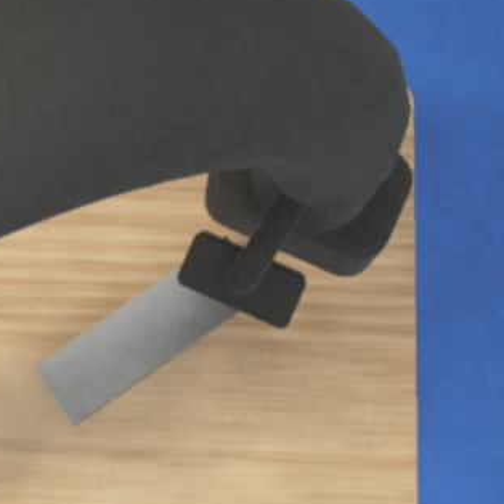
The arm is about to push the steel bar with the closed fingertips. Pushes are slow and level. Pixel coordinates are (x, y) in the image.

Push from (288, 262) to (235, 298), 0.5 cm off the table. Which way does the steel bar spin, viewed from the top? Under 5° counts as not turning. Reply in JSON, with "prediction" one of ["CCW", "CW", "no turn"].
{"prediction": "no turn"}
